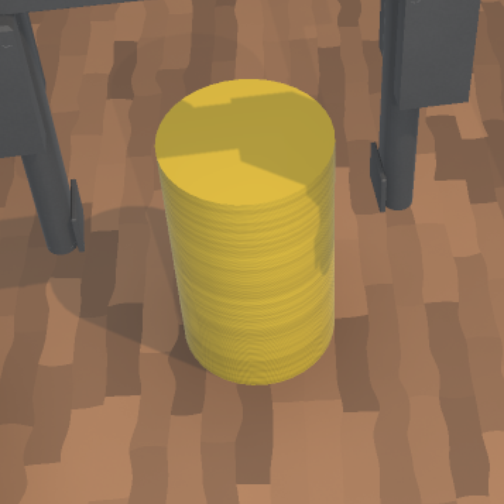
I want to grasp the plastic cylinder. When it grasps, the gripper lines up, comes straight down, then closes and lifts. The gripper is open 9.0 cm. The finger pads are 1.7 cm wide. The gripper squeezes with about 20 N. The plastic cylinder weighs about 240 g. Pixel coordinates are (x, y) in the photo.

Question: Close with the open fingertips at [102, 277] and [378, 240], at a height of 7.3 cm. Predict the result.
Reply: It slips out as the fingers close.
